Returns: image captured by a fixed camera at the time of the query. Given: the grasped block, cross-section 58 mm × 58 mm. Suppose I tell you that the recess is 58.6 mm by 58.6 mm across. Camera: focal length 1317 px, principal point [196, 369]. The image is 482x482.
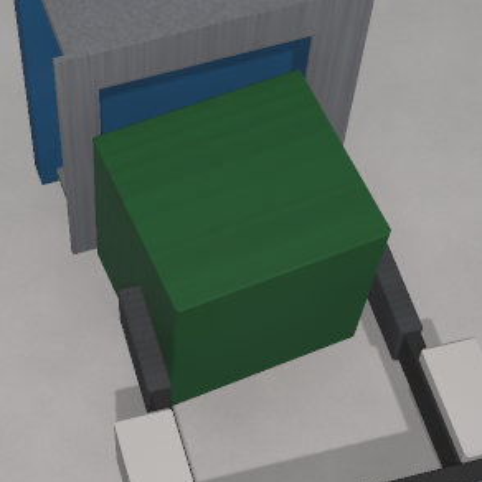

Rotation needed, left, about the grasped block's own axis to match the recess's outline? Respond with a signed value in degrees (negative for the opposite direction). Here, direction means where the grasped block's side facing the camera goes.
0.0

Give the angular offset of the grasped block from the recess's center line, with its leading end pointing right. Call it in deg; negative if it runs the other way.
-3.7

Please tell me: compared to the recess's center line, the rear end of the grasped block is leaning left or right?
right

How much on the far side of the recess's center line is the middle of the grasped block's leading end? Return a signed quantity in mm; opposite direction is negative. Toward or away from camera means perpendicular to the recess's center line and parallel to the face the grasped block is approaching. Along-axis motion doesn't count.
2.0

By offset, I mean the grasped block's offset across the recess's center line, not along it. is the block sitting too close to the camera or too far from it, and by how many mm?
too far from the camera, 2.0 mm

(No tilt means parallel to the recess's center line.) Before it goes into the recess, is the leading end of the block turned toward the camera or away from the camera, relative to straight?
toward

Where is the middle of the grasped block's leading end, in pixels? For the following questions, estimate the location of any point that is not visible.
[191, 164]

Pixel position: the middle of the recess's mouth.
[204, 135]

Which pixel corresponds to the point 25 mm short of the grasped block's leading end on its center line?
[228, 237]

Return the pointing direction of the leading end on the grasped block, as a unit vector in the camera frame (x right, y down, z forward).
[-0.40, -0.84, 0.37]

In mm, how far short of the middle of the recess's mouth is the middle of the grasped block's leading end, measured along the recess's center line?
5.8 mm

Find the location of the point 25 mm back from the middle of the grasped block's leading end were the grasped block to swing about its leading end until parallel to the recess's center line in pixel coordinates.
[222, 236]

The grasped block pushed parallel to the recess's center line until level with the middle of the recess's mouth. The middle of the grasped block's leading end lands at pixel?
[184, 148]
